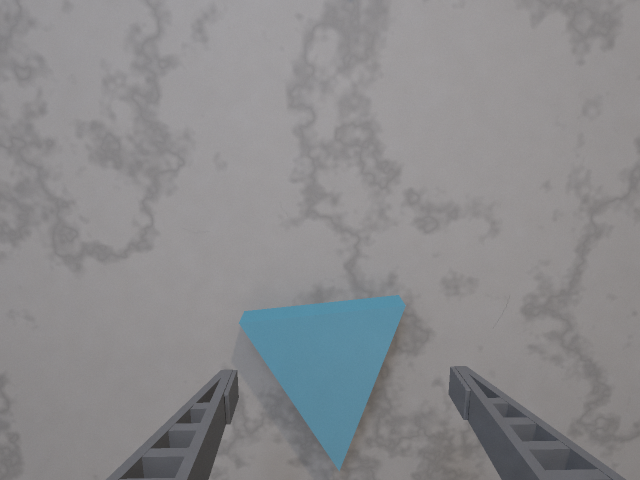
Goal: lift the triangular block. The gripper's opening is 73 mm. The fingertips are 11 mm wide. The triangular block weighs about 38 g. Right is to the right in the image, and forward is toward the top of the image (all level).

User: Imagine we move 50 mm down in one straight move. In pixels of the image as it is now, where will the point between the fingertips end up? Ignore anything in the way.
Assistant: [335, 322]

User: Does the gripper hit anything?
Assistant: Yes
